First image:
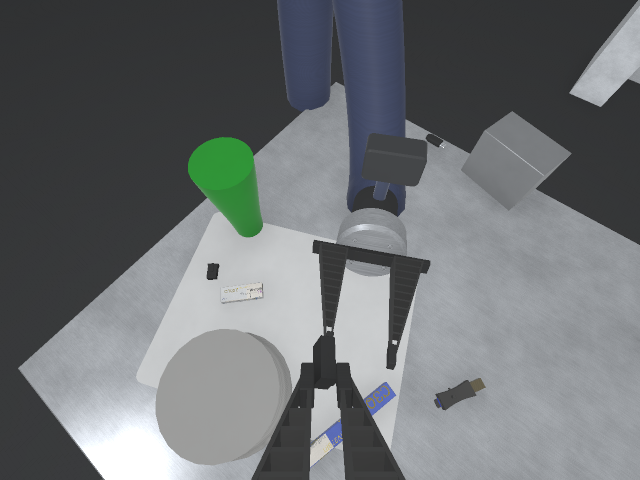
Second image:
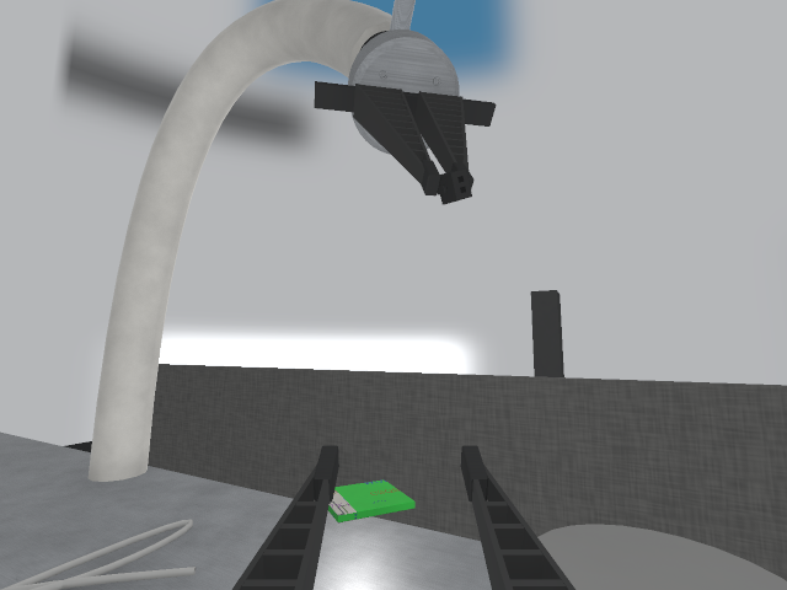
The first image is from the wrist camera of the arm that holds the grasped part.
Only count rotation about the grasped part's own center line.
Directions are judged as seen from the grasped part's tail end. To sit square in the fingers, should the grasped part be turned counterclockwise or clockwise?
Counterclockwise
